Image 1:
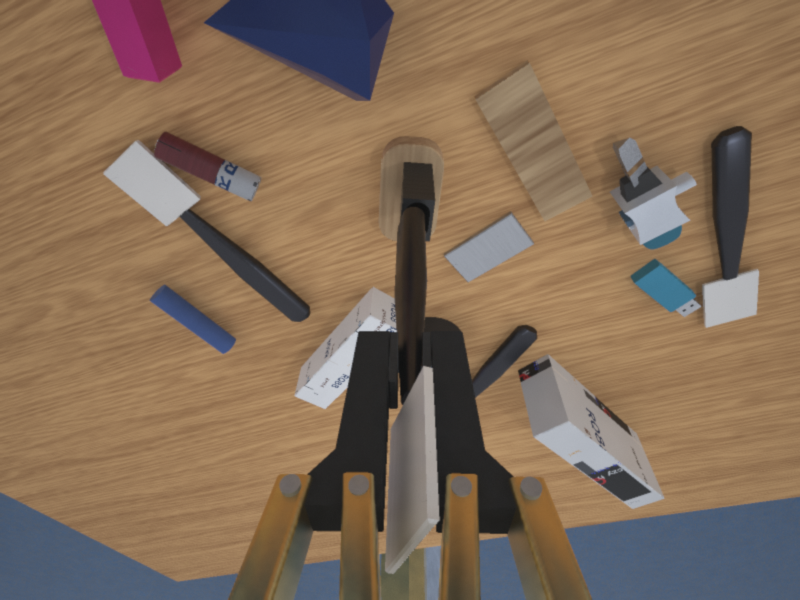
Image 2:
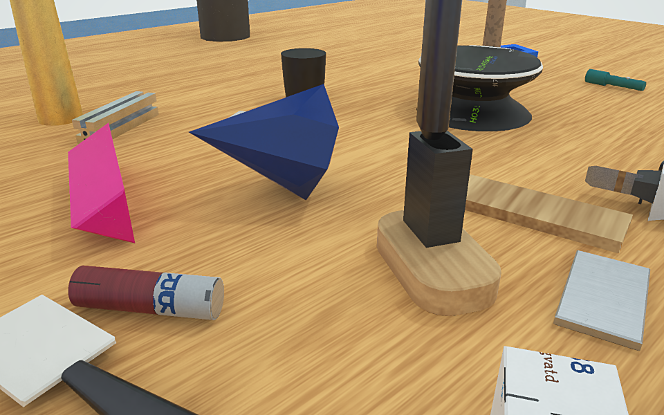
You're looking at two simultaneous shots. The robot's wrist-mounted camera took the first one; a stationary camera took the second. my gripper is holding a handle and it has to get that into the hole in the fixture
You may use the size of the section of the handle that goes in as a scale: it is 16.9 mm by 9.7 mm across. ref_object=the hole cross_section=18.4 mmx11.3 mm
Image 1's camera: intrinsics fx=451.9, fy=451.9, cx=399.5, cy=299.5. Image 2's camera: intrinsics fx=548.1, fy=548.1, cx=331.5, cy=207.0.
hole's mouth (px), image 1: (416, 220)
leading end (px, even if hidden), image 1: (410, 218)
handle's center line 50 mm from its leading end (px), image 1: (410, 290)
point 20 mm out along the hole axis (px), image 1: (417, 245)
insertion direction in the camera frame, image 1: [0.02, -0.65, 0.76]
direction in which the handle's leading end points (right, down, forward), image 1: [0.02, -0.65, 0.76]
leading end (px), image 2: (431, 134)
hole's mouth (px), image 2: (440, 140)
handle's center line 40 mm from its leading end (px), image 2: (441, 18)
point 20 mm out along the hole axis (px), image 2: (445, 85)
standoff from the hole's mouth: 2 mm
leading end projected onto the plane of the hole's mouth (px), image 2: (430, 139)
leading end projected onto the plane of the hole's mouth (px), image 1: (410, 216)

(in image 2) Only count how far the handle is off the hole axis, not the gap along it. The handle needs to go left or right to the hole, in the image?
Right

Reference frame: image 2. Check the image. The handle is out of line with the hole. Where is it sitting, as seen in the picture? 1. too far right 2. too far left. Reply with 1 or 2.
2

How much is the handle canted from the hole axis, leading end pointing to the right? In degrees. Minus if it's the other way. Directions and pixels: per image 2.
0

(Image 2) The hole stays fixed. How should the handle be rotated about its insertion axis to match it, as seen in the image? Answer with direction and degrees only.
counterclockwise 13 degrees

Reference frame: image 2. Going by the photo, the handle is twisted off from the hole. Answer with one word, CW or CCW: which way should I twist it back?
CCW

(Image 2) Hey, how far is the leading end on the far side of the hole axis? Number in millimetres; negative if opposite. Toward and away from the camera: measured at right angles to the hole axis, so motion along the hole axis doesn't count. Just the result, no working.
0

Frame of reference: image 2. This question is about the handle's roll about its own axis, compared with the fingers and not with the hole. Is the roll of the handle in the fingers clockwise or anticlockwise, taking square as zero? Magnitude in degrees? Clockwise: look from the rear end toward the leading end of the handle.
clockwise, 18°
